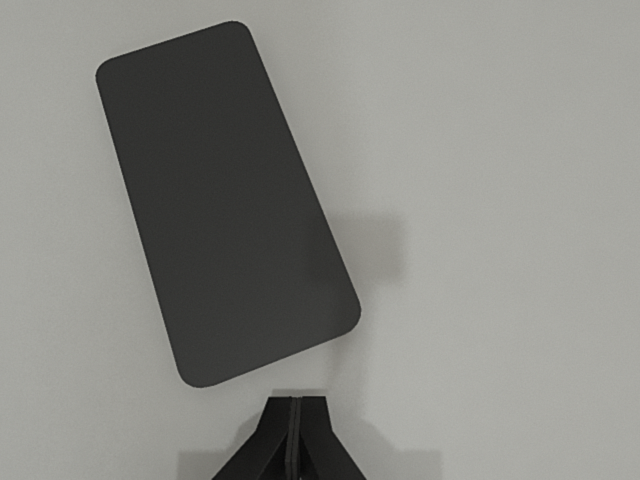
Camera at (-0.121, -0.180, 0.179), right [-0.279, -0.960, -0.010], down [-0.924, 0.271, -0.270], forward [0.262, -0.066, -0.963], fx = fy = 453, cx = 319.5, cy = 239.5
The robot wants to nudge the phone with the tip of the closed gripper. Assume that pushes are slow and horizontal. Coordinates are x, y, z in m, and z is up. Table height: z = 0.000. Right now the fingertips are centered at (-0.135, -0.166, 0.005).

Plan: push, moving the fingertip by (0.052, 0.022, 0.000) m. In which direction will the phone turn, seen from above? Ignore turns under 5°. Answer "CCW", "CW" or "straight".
CW
